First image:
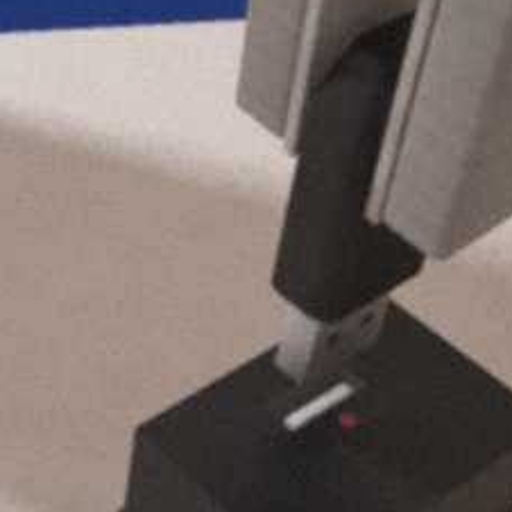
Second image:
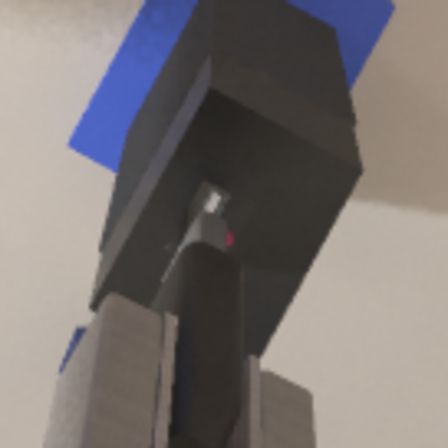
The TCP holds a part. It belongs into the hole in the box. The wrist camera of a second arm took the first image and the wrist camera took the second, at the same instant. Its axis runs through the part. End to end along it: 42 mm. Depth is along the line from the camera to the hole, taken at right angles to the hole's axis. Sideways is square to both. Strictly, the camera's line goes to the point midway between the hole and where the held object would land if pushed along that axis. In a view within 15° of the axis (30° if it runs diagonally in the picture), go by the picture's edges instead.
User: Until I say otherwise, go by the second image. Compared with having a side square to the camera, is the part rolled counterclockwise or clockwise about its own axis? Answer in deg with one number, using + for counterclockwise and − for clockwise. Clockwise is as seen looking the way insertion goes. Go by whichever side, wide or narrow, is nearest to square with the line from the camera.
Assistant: -23.9
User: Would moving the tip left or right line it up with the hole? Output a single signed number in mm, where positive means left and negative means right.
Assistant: 0.0
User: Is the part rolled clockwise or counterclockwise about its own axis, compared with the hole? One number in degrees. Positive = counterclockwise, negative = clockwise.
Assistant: 0.0
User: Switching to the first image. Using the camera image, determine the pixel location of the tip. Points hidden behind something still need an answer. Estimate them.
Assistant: (325, 353)
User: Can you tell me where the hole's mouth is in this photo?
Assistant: (314, 395)
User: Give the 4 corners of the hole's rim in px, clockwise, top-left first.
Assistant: (262, 405), (336, 360), (366, 384), (291, 431)
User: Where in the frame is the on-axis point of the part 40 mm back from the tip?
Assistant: (404, 58)
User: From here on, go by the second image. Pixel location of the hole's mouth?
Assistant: (197, 221)
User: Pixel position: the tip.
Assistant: (195, 248)
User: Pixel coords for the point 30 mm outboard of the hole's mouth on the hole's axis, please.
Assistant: (186, 356)
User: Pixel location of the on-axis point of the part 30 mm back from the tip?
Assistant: (183, 397)
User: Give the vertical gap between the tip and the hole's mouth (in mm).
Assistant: 7.0 mm
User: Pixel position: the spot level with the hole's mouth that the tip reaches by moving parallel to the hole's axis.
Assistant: (197, 221)
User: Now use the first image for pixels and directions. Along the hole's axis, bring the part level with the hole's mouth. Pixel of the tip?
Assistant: (314, 395)
